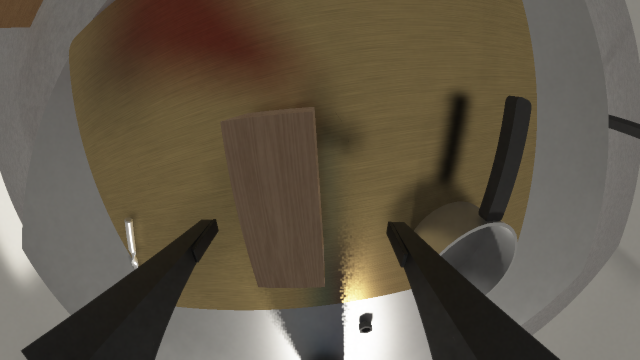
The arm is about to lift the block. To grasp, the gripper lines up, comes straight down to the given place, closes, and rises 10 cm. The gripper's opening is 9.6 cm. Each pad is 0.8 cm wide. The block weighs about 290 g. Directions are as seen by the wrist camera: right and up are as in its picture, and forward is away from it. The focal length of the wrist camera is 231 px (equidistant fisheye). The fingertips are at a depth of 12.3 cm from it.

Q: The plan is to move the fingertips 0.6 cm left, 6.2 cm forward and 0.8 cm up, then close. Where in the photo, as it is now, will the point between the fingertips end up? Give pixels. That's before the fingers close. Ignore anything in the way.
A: (299, 202)

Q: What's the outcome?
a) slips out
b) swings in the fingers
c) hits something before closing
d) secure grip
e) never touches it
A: d

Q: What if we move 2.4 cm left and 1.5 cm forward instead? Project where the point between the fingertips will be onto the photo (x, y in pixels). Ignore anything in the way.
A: (264, 222)

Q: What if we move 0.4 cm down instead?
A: (300, 235)

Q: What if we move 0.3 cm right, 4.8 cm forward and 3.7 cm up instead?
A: (308, 164)

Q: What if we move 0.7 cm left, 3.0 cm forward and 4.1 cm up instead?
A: (293, 158)

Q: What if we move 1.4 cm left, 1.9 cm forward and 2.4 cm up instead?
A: (280, 182)

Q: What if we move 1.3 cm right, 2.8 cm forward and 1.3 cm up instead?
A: (324, 199)

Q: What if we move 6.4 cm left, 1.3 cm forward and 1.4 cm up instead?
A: (204, 199)

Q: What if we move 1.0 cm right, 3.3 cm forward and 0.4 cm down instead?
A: (318, 224)
